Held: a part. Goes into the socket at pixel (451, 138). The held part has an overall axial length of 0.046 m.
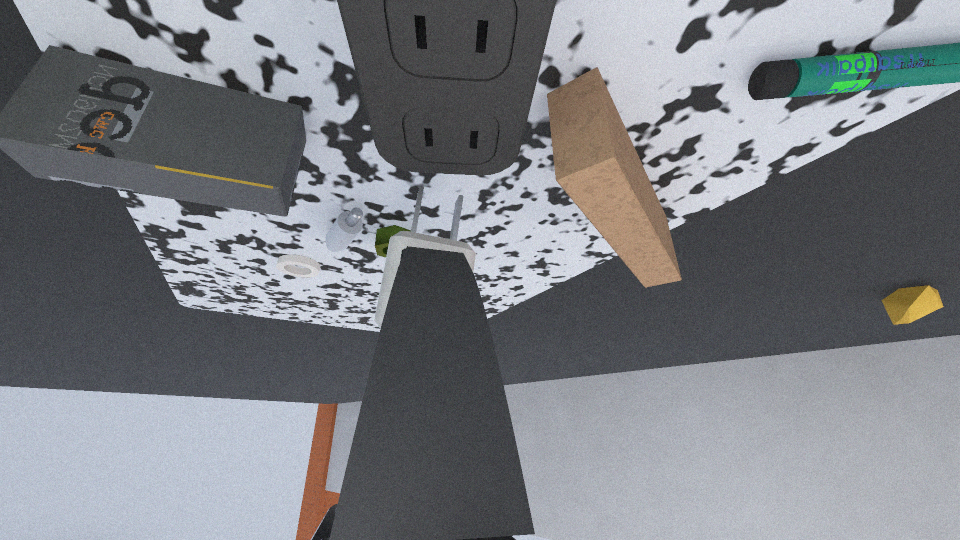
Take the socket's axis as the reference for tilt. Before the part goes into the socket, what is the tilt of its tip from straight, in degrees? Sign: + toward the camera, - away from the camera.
+13°
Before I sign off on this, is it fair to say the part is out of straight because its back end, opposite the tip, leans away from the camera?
Yes
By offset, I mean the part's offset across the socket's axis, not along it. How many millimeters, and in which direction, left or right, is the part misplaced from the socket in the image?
2 mm, left
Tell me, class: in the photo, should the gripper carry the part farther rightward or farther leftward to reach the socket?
It should carry it farther rightward.
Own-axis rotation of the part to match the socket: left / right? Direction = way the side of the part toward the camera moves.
Left
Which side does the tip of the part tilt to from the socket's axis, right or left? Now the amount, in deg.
Right, 6 deg
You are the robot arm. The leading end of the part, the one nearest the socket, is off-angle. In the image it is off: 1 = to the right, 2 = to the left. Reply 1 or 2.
1
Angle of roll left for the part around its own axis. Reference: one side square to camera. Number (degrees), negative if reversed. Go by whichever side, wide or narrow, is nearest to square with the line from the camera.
-4
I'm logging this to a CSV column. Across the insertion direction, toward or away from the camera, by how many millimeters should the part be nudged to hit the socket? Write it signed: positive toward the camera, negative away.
19
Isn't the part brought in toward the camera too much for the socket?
No
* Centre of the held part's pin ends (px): (440, 193)
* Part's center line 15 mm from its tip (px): (433, 237)
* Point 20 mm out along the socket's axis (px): (448, 197)
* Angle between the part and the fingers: 14 deg
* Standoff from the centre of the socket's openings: 5 mm
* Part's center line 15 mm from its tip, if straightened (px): (438, 234)
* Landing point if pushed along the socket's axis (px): (441, 180)
